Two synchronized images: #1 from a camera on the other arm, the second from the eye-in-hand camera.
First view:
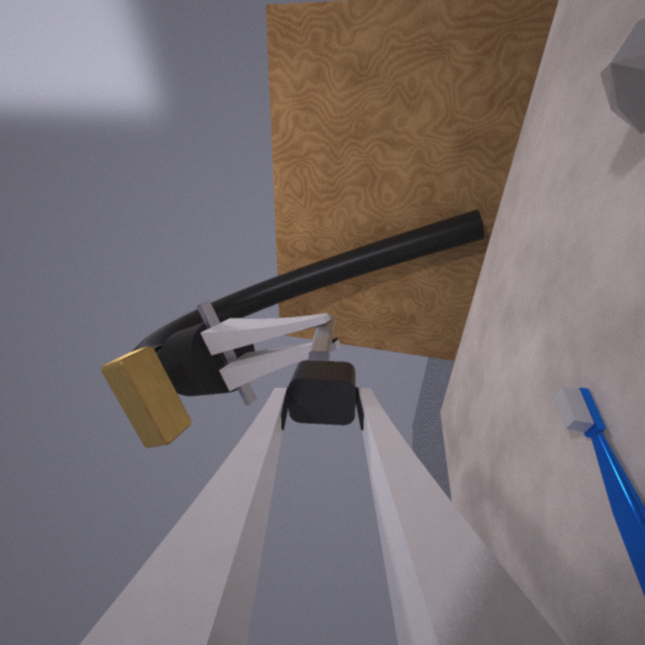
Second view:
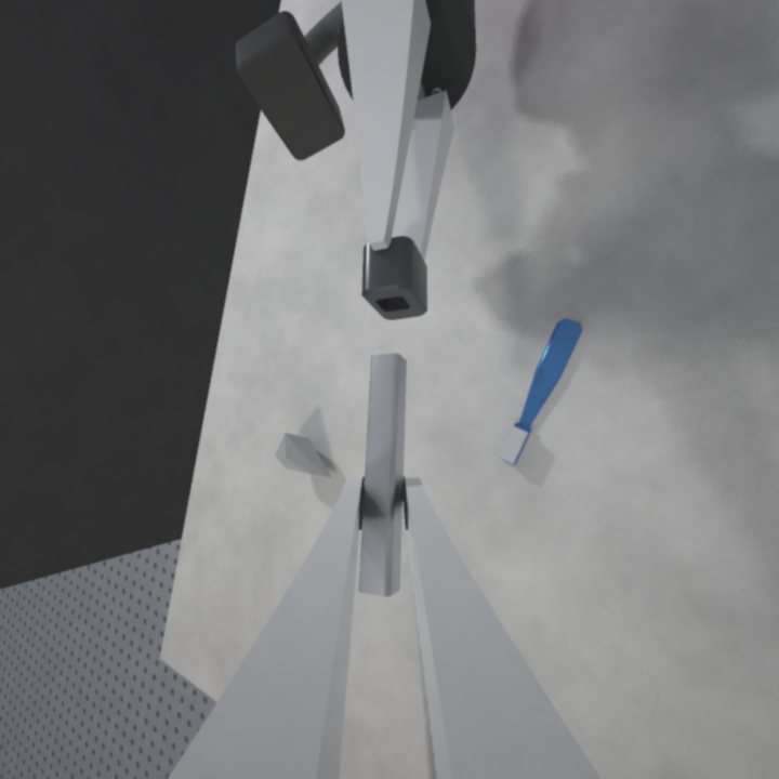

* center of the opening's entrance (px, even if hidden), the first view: x=322, y=378
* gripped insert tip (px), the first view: x=318, y=360
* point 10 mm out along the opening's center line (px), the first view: x=324, y=369
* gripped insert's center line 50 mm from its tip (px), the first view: x=325, y=330
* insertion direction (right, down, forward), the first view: [-0.09, 0.26, -0.96]
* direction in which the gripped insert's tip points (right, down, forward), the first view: [-0.08, 0.28, -0.96]
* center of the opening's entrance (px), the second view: x=393, y=304
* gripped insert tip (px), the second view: x=389, y=358
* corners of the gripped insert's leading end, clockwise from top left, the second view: x=369, y=355, x=398, y=352, x=408, y=362, x=381, y=364
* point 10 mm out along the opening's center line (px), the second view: x=392, y=330
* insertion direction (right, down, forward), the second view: [0.02, -0.97, 0.23]
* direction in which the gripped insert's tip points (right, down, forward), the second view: [0.04, -0.97, 0.24]
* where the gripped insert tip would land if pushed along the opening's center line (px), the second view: x=390, y=299
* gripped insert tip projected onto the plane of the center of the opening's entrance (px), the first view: x=313, y=379

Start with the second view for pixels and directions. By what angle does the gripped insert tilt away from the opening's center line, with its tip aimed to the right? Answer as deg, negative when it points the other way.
+1.3

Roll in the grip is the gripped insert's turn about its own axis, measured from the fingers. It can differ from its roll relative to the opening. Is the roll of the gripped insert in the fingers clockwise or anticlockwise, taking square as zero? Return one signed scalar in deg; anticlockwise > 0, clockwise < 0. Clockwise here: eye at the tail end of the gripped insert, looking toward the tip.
+22.6

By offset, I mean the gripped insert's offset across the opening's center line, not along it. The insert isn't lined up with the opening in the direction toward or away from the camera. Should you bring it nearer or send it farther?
Farther

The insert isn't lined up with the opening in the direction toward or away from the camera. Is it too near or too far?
Too near
